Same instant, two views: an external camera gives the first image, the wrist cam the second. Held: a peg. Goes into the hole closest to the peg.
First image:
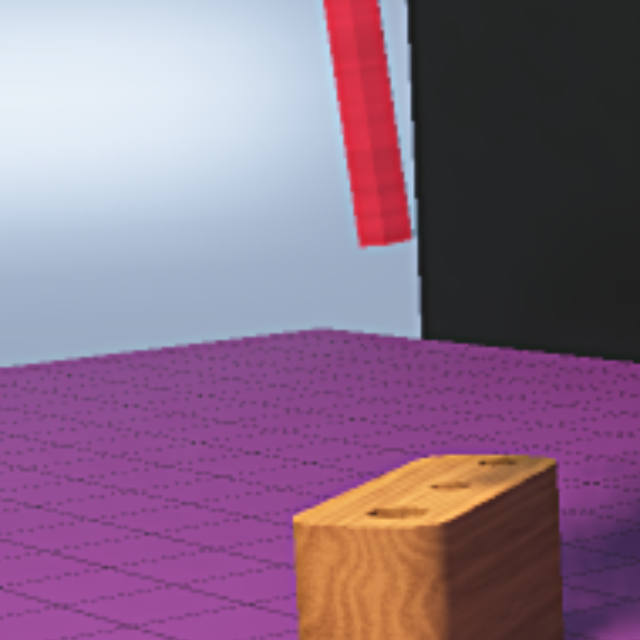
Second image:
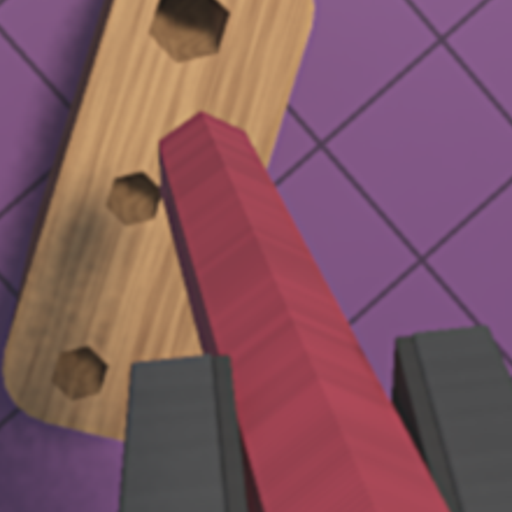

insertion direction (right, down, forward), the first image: [0.04, 1.00, 0.09]
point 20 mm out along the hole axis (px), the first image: [394, 424]
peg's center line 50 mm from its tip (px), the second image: [278, 355]
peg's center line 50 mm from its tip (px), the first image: [353, 16]
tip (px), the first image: [386, 241]
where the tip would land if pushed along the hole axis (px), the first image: [398, 512]
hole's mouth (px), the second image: [189, 23]
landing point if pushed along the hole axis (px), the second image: [189, 22]
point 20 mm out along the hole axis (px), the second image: [192, 59]
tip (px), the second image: [203, 161]
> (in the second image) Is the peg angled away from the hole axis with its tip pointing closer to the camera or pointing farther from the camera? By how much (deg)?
farther, 4°
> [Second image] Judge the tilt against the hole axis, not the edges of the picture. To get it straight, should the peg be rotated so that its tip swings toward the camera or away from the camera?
Toward the camera
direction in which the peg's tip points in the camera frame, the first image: [0.14, 0.98, 0.15]
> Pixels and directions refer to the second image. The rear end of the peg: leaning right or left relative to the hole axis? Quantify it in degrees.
right, 6°
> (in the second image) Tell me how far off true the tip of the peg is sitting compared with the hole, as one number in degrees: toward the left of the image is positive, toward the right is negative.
6°
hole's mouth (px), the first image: [398, 512]
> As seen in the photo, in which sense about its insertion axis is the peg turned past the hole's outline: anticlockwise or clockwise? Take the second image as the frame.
anticlockwise
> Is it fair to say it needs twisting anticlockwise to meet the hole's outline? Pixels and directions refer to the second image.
No
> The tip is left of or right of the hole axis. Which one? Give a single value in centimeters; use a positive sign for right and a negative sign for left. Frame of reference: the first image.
0.0
